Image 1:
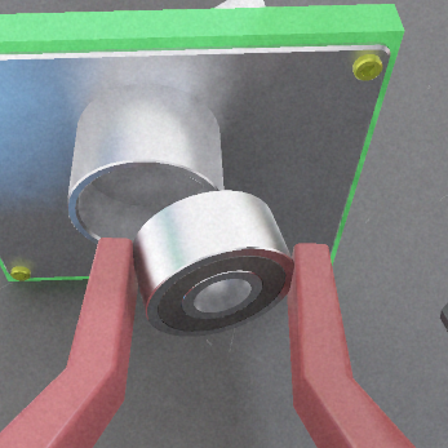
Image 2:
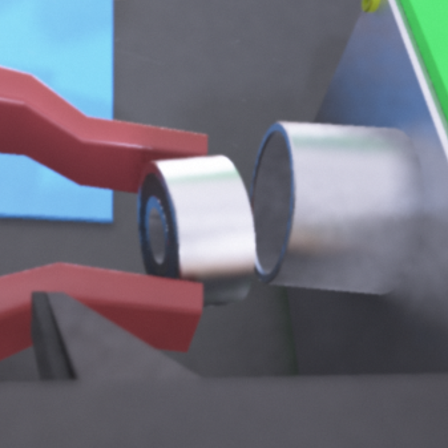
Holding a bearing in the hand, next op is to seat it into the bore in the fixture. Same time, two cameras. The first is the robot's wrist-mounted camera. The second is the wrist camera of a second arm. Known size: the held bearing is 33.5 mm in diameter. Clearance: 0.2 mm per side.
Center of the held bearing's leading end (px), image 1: [203, 240]
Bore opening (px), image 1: [146, 213]
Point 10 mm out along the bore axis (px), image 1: [145, 246]
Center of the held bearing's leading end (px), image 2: [223, 229]
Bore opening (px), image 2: [268, 202]
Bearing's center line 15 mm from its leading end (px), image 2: [157, 235]
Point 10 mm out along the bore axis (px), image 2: [226, 199]
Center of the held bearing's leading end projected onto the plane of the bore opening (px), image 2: [282, 233]
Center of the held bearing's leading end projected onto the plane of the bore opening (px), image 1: [201, 197]

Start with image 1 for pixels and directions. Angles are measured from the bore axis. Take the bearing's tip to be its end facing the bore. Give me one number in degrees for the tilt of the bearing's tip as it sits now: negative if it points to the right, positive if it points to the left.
+14°

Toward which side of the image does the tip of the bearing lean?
Left

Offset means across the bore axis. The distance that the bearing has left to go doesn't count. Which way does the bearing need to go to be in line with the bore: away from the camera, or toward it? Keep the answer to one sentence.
It needs to go away from the camera.

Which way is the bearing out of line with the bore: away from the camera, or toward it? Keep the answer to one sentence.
It is out of line toward the camera.

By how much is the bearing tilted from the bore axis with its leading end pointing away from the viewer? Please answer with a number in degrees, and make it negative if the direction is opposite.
2

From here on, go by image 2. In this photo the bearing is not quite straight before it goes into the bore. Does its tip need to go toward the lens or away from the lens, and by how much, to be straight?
Toward the lens, 10°
